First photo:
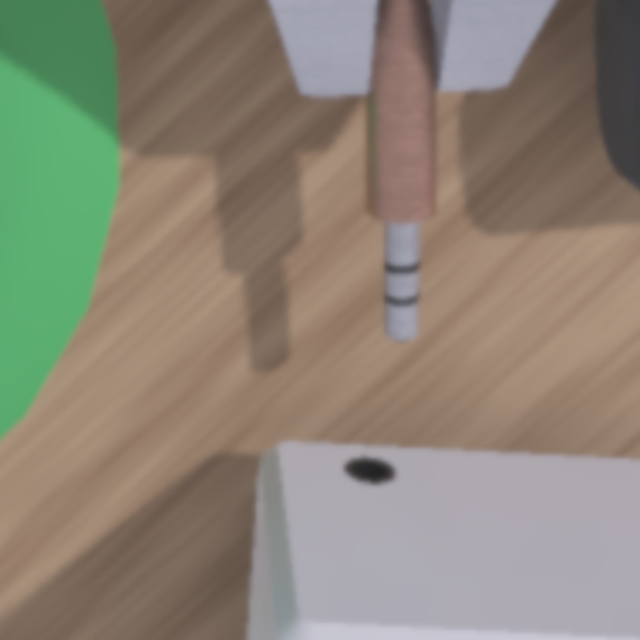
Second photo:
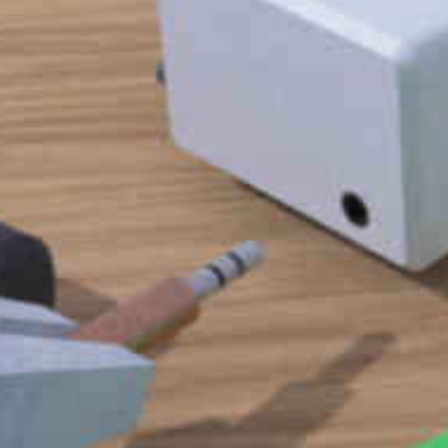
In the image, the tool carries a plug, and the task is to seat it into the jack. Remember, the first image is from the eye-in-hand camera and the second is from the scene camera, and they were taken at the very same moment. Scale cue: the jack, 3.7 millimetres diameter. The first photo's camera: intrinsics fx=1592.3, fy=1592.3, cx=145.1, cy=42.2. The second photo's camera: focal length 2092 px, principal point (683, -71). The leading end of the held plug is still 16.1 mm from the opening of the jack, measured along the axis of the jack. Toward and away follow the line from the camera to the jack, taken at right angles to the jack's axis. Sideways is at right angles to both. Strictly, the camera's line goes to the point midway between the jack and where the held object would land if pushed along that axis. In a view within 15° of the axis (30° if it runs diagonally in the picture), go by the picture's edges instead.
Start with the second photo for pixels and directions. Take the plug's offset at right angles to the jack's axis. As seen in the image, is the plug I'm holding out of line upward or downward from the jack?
upward
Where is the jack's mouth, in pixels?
(355, 209)
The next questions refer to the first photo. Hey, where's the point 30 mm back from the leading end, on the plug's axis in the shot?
(400, 57)
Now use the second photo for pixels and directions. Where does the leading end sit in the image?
(257, 250)
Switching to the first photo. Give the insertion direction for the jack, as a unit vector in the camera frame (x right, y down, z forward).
[-0.05, 0.97, 0.25]
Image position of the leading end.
(401, 336)
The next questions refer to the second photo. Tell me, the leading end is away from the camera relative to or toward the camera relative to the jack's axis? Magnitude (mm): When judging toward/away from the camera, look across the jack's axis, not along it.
Away, 0.5 mm
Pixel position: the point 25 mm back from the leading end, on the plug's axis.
(115, 340)
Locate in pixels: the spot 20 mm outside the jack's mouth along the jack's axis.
(244, 276)
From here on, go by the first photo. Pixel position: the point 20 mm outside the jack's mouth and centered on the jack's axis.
(385, 295)
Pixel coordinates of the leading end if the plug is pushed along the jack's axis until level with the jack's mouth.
(388, 477)
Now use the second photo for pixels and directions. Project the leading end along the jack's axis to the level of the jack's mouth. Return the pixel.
(346, 197)
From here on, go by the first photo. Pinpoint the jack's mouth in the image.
(369, 470)
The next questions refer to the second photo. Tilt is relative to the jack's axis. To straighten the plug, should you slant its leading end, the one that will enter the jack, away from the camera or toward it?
toward
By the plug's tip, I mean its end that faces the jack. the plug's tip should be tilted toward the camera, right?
yes
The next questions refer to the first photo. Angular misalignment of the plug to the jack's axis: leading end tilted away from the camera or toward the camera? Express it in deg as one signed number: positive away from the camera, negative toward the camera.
3
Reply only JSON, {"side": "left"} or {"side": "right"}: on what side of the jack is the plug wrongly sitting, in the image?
{"side": "right"}
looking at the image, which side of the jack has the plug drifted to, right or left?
right
